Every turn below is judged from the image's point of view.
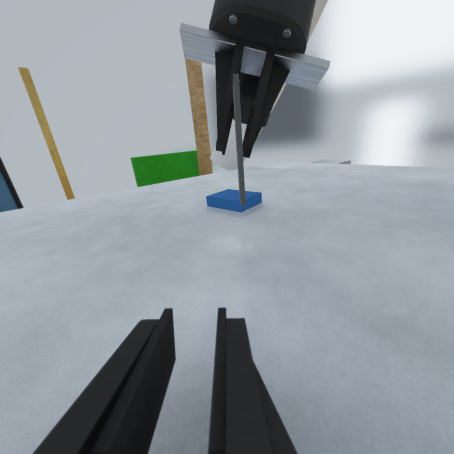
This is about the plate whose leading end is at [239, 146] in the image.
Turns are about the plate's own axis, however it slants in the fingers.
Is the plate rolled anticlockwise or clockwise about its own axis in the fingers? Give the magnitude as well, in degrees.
Anticlockwise, 17°
